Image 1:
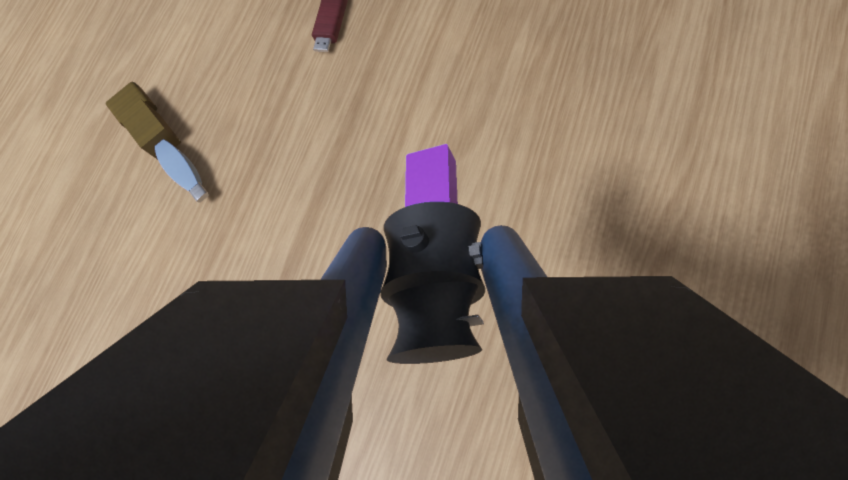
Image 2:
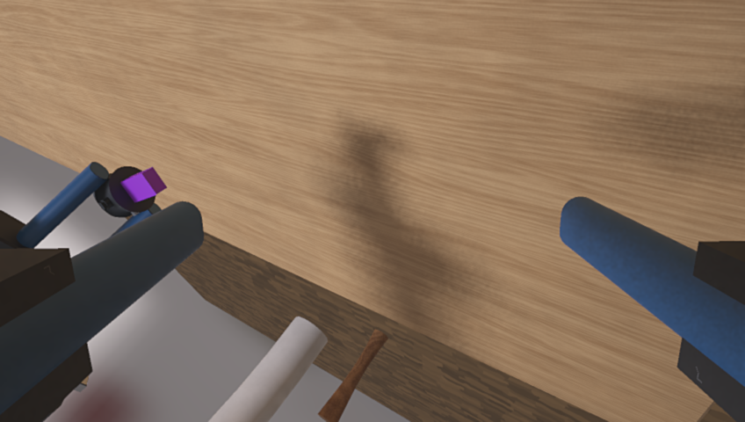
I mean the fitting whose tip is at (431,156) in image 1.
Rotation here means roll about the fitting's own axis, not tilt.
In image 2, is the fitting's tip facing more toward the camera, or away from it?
toward
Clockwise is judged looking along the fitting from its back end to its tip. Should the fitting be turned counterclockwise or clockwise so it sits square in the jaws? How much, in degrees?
clockwise, 20°
